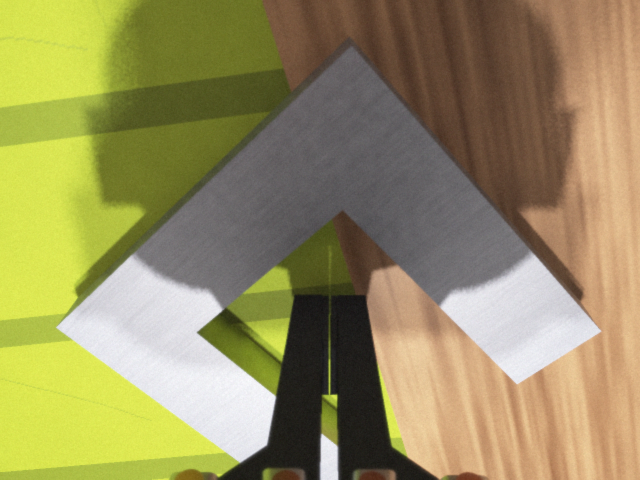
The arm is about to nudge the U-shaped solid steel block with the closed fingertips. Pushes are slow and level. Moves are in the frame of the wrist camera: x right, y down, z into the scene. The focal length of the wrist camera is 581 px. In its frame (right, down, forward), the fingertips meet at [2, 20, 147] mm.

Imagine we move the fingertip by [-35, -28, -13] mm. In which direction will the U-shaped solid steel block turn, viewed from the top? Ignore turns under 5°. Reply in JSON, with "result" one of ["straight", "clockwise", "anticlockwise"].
{"result": "straight"}

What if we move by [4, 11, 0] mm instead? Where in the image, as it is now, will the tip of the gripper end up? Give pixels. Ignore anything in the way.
[347, 364]

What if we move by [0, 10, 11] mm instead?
[327, 352]

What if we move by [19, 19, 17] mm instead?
[397, 377]
